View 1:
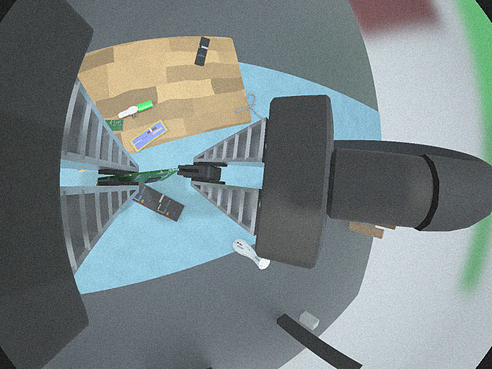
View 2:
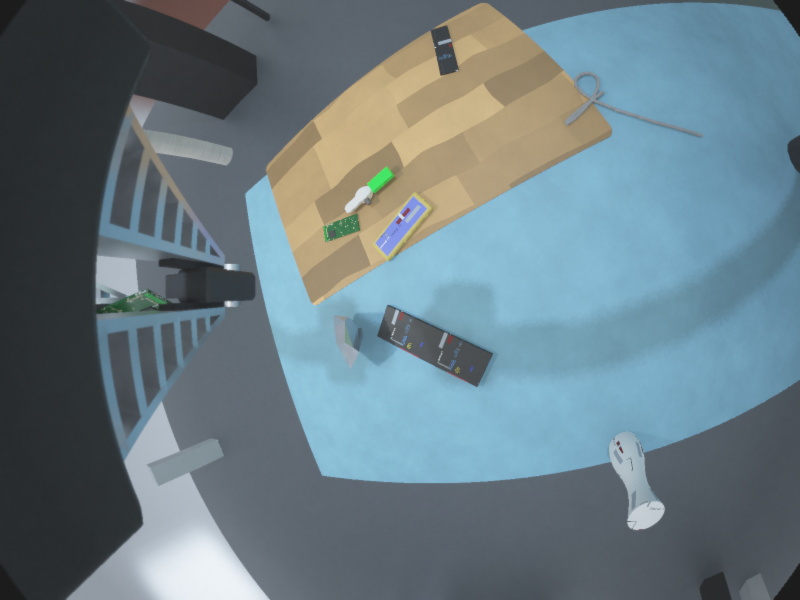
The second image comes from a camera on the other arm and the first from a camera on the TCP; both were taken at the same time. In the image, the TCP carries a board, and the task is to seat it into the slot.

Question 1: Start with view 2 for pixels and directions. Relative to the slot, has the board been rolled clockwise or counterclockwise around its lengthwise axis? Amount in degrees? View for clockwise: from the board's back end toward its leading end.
23 degrees counterclockwise
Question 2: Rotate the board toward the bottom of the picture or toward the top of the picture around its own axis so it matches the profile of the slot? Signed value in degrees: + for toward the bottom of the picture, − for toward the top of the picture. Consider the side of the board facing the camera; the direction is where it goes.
23
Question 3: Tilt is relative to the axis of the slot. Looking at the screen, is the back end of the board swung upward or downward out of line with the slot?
downward
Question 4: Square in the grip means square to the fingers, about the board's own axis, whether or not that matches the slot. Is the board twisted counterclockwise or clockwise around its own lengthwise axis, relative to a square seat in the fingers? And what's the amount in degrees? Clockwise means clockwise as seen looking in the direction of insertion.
17 degrees counterclockwise
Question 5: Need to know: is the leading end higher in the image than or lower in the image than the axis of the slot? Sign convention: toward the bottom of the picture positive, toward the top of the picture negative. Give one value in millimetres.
5
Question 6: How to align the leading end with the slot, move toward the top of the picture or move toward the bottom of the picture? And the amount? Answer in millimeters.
5 mm up
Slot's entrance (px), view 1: (188, 170)
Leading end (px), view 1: (170, 174)
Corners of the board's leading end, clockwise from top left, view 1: (163, 178), (179, 168), (179, 170), (163, 180)
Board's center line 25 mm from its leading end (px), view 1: (142, 178)
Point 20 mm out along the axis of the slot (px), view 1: (169, 167)
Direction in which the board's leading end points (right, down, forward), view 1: [0.52, -0.14, 0.84]
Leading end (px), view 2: (165, 300)
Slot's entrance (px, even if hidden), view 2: (191, 287)
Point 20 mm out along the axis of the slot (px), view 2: (161, 288)
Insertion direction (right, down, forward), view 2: [1.00, -0.01, -0.04]
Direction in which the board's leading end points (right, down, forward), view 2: [0.98, -0.21, -0.02]
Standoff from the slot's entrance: 17 mm
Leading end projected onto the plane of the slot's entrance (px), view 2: (191, 299)
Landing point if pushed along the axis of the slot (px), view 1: (187, 176)
